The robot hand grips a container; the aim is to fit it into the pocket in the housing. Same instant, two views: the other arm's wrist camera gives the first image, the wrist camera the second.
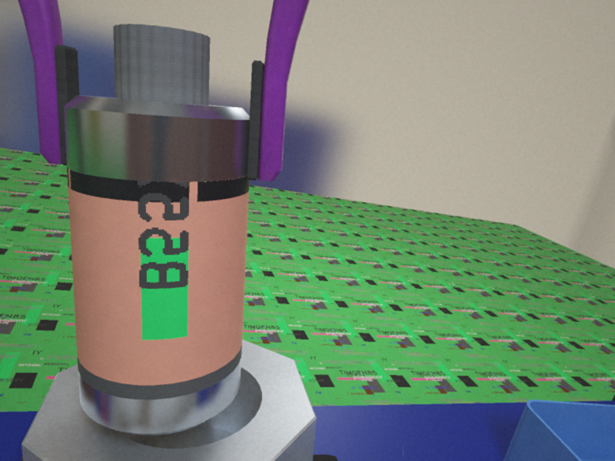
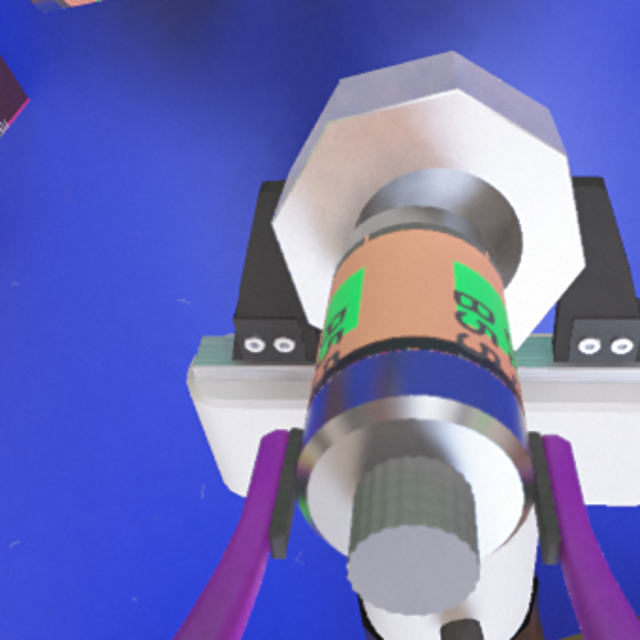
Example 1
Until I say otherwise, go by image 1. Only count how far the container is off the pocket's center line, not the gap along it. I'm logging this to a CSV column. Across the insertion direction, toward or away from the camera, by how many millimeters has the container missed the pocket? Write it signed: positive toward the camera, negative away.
3
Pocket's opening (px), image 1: (187, 395)
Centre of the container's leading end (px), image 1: (163, 390)
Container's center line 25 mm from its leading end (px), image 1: (163, 284)
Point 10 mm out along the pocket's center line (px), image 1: (188, 357)
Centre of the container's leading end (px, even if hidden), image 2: (417, 277)
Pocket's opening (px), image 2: (437, 248)
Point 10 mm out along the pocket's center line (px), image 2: (438, 272)
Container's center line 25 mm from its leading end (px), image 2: (416, 348)
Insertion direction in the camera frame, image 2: [0.03, -0.52, 0.85]
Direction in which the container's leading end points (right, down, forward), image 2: [0.03, -0.52, 0.85]
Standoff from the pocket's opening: 0.4 cm
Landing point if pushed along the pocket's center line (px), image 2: (417, 267)
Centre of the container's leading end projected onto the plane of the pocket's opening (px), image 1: (164, 406)
